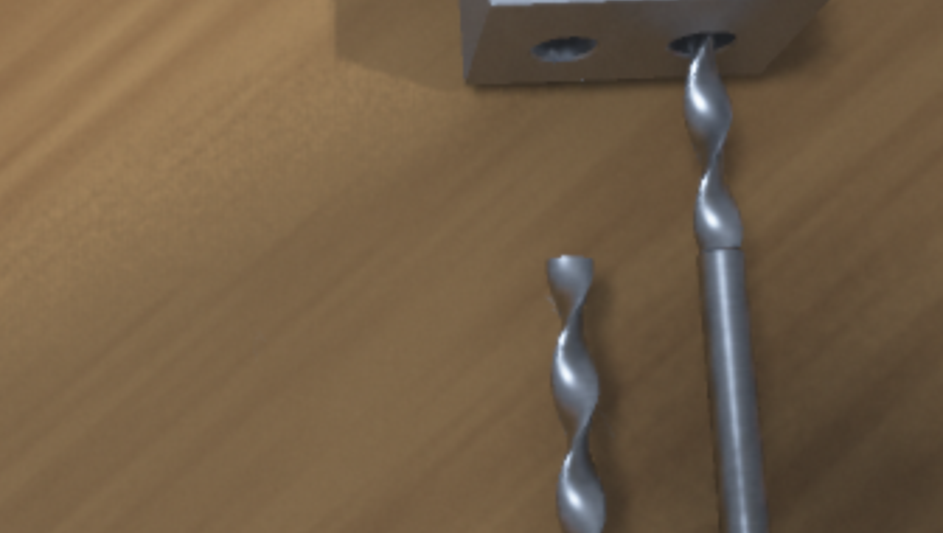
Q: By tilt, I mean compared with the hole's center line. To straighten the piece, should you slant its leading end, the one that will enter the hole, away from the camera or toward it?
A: toward
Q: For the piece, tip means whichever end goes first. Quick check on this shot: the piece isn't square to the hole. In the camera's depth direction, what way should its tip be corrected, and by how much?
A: Toward the camera, 6°
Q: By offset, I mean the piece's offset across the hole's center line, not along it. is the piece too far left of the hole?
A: yes
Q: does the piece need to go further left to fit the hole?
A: no
